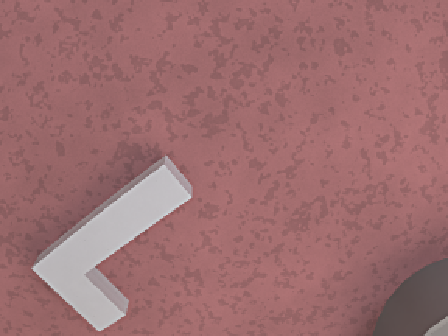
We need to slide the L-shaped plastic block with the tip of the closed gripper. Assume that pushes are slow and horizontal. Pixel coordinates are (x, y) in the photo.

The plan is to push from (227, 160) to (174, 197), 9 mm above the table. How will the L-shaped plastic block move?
It slides along with almost no turn.
